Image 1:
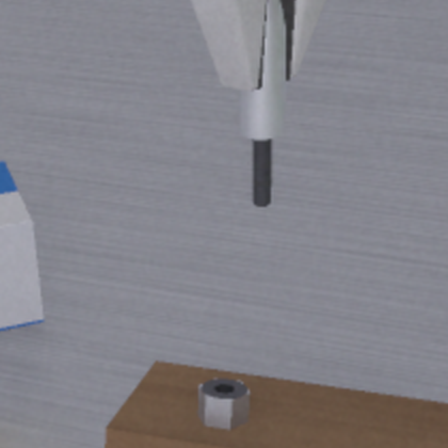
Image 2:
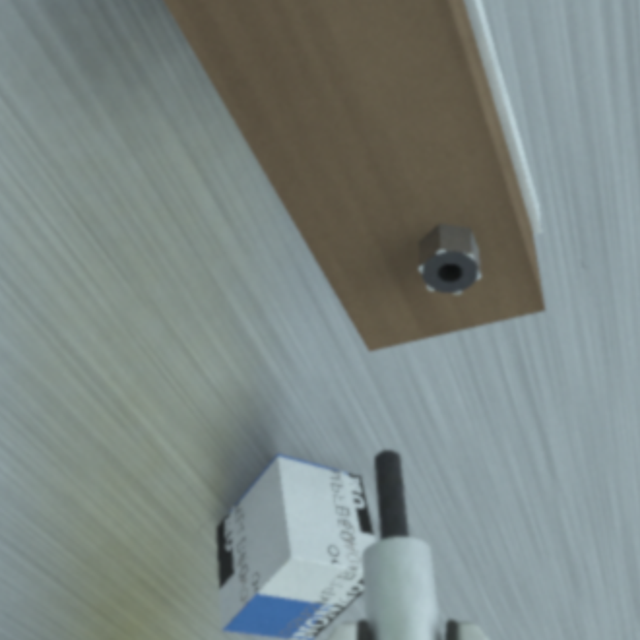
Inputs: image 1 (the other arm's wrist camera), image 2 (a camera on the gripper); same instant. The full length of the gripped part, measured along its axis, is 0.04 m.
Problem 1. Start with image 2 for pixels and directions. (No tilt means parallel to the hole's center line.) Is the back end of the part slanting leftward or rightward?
It slants rightward.

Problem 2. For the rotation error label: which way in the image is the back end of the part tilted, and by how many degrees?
Right, 5°

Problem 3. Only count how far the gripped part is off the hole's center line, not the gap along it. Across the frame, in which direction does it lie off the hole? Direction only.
left

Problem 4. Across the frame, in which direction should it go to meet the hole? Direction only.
right

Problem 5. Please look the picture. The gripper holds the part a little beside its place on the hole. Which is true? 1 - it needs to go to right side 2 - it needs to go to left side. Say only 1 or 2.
1
